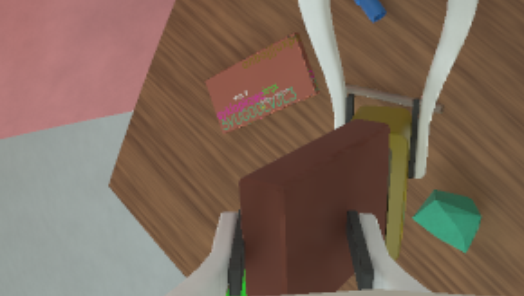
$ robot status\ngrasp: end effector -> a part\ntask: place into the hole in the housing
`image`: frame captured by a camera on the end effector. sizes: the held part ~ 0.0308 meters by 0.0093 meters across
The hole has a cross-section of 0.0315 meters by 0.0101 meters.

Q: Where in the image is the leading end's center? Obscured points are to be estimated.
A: (370, 184)

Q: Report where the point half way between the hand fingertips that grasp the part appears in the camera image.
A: (297, 220)

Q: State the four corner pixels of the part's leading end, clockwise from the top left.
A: (356, 120), (388, 125), (383, 244), (353, 236)

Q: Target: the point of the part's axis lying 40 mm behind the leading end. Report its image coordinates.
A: (272, 257)

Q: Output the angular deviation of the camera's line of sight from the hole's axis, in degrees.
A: 23°

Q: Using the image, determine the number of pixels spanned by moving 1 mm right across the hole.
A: 3.5

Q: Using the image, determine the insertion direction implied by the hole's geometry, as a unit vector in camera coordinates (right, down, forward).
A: [0.23, -0.41, 0.88]

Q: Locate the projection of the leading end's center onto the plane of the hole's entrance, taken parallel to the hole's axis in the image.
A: (381, 147)

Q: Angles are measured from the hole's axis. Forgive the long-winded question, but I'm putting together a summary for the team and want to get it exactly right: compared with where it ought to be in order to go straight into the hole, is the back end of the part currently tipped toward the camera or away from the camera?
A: Away

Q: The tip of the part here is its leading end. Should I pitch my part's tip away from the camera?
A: Yes.

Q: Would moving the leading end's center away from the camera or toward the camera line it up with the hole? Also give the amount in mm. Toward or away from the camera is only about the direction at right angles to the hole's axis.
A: Away, 15 mm

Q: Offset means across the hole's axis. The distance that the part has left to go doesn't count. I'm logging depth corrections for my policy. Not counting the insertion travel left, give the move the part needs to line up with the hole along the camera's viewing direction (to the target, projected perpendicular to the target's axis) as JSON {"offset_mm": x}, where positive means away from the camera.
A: {"offset_mm": 15}

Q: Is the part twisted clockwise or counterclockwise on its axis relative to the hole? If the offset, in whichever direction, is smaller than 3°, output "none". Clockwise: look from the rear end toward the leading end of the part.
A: none

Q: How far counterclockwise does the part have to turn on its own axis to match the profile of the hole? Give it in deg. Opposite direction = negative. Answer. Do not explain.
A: -1

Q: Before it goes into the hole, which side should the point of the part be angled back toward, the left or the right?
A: It should be angled back toward the left.

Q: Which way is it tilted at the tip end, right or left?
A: right

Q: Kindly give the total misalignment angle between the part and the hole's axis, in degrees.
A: 20°
